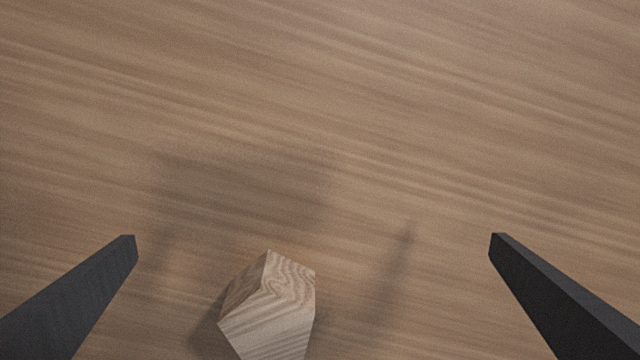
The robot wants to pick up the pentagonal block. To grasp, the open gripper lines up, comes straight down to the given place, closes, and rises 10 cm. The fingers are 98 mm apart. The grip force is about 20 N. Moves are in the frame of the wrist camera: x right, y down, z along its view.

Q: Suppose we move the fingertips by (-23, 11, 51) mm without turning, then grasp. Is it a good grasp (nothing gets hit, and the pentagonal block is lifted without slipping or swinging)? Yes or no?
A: No

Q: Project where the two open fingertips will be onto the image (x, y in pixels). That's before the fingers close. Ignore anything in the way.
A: (141, 250) and (378, 248)

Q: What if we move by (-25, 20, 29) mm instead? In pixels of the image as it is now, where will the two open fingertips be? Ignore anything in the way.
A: (106, 287) and (382, 285)

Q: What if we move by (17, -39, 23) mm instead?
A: (221, 117) and (510, 116)

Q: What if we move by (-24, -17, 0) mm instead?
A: (48, 185) and (403, 183)

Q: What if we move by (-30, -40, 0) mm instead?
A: (27, 101) and (382, 100)
